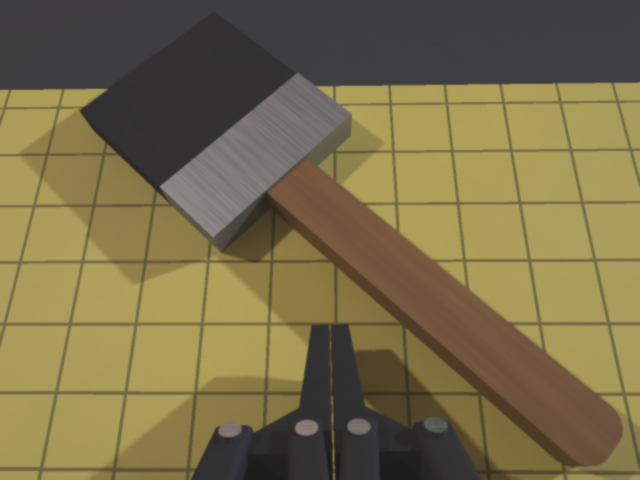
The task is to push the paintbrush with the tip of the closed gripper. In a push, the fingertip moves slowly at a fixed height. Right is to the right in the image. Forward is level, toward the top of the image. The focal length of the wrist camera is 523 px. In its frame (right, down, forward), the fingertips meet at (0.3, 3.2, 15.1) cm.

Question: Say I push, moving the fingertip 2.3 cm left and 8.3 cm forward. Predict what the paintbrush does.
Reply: It slides along with almost no turn.

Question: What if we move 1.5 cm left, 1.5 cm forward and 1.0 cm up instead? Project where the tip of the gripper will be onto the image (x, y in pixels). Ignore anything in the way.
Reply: (276, 292)
